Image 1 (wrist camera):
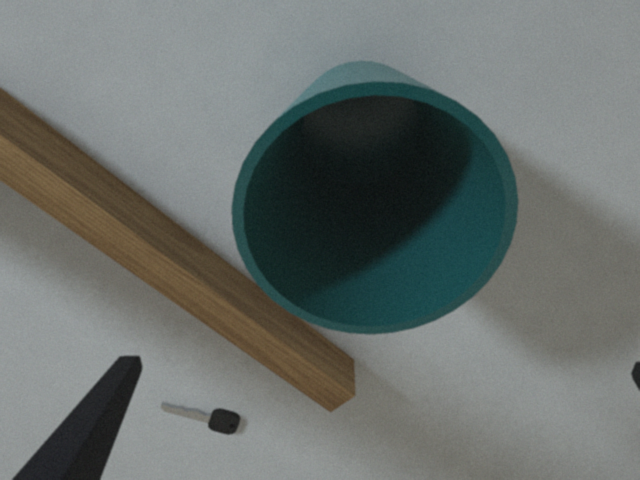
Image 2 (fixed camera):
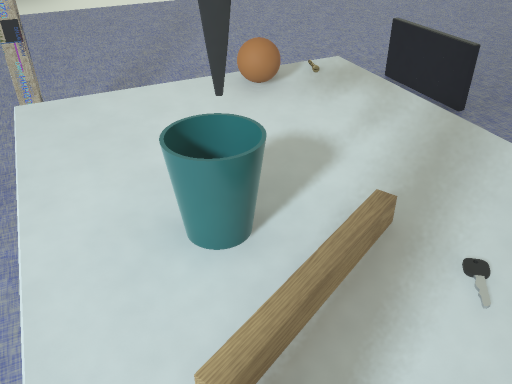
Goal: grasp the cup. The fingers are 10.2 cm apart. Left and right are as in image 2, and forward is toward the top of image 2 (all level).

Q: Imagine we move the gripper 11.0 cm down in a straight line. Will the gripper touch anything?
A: No.
